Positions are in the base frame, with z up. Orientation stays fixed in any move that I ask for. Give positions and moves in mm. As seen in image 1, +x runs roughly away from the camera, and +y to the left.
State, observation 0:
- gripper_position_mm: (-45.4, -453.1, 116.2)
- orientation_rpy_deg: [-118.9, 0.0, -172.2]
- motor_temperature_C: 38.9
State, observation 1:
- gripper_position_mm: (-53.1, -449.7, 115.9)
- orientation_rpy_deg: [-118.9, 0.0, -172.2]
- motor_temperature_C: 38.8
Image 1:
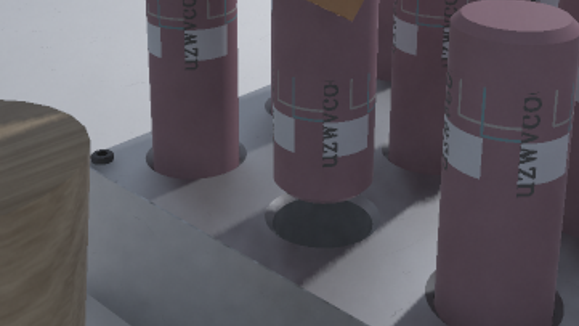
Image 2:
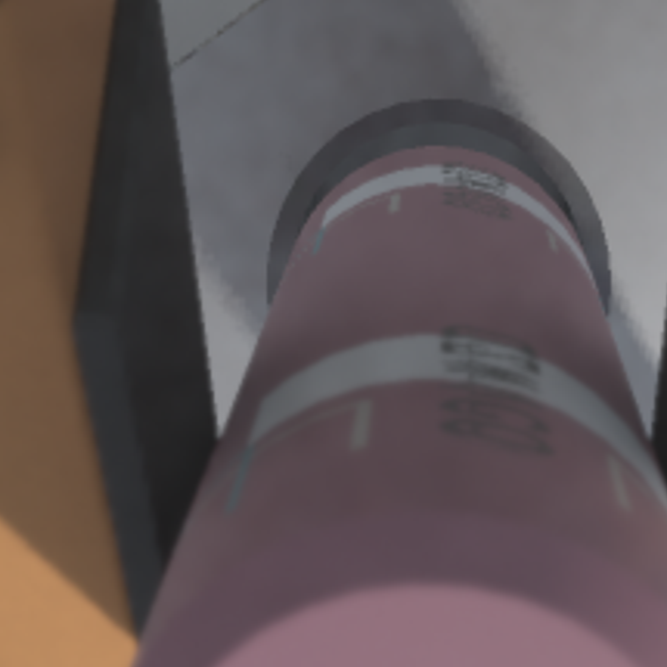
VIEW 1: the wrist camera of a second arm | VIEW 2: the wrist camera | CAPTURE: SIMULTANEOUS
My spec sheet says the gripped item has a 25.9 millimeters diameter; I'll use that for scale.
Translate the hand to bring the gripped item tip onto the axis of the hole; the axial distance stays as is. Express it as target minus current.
(0.0, 0.0, 0.0)
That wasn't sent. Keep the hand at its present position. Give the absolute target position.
(-53.1, -449.7, 115.9)
